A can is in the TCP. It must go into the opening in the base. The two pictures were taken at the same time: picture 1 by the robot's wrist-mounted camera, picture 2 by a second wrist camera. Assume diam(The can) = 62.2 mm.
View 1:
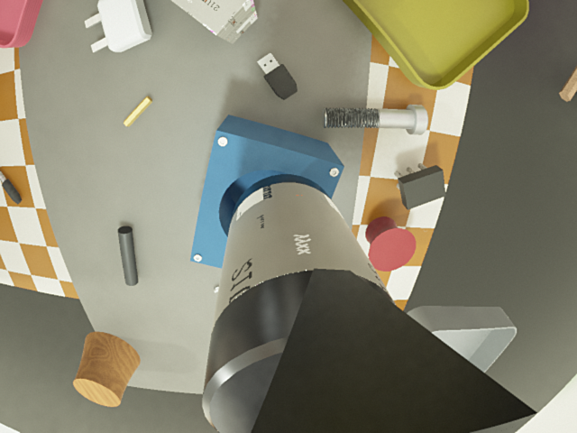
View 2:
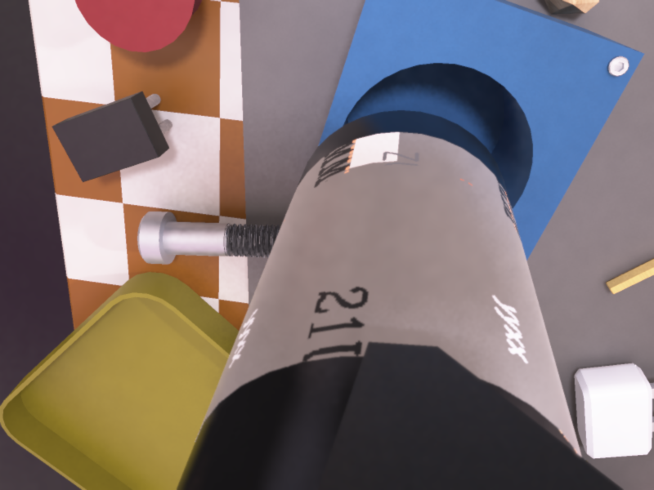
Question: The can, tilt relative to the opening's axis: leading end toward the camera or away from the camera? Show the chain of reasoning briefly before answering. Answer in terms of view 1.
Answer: If it were straight, the can would be seen about 29° from end-on
It's seen about 25° from end-on
Its tail end leans 29 - 25 = 4° toward the camera, so its leading end points away from the camera
So: away

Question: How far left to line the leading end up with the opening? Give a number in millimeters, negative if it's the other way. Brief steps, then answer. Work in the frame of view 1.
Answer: Leading end at (284, 224), opening at (266, 215)
Gap along the axis ≈ 23.8 mm
Pushed straight in, it lands at (282, 206)
Its miss has a component of 16.2 px right
Scale that way ≈ 1.51 px/mm
Offset = 16.2 / 1.51 = 10.7 mm
So: +10.7

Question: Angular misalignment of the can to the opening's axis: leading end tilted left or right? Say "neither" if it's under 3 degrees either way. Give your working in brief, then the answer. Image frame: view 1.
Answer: Leading end at (284, 224)
50 mm back along its center line: (293, 269)
If it were straight, that would be at (289, 277)
The difference has a component of 3.4 px right
At about 2.21 px/mm, that's 3.4 / 2.21 = 1.5 mm
Its tail end leans asin(1.5 / 50) = 2° that way, so its leading end points left
So: neither

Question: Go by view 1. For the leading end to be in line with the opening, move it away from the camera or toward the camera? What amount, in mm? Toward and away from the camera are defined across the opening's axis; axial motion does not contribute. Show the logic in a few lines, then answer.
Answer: View 1: leading end at (284, 224), opening at (266, 215)
View 2: leading end at (399, 207), opening at (432, 162)
Let g be the gap along the axis, d the offset away from view 1's camera, and s the offset to the right in view 1
s ≈ 10.7 mm
In view 1 it looks 5.1 mm out along the axis: 0.46 g + 0.88 d - 0.05 s = 5.1
In view 2 it looks 11.4 mm out along the axis: 0.33 g - 0.92 d - 0.21 s = 11.4
Solving: g = 24.1 mm, d = -6.2 mm
So: away, 6.2 mm
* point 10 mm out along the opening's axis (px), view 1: (266, 222)
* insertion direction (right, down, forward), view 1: [-0.06, -0.47, 0.88]
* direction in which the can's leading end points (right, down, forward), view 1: [-0.09, -0.39, 0.92]
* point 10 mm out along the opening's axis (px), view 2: (433, 173)
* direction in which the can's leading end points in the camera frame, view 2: [0.14, -0.53, 0.84]
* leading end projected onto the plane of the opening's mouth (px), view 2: (398, 179)

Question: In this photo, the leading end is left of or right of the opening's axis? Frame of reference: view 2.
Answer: left

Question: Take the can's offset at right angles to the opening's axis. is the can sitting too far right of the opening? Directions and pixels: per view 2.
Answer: no
